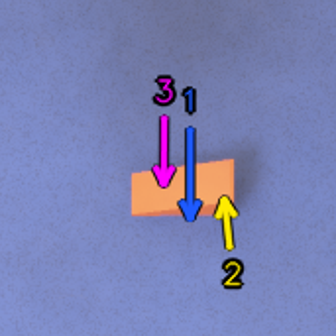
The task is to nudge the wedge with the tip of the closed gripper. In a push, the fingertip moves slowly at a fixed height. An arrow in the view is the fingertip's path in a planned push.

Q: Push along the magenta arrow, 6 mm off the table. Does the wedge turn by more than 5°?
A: Yes.
